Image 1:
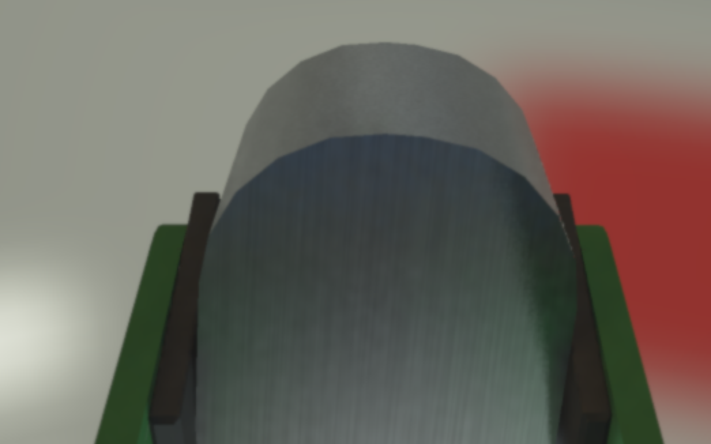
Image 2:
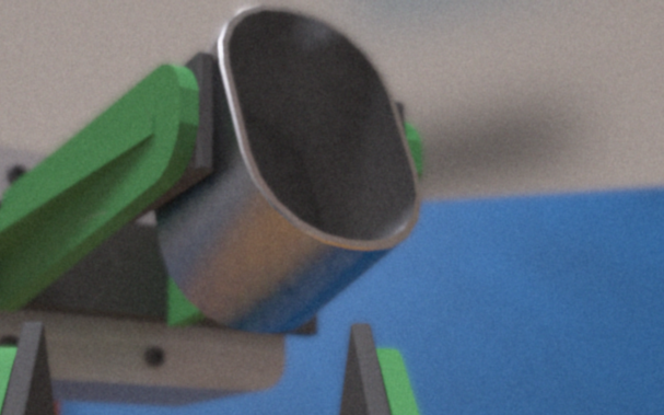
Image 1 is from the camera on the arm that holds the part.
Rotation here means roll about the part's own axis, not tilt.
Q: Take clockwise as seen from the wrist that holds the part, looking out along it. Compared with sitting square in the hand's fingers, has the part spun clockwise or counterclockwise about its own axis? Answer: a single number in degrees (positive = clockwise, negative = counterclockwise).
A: 4
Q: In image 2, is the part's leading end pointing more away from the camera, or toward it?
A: Toward
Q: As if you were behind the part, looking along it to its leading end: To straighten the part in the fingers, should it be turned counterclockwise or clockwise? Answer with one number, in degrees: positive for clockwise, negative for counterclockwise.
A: -4
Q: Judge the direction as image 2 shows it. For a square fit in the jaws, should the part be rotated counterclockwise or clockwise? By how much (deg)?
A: Clockwise, 4°
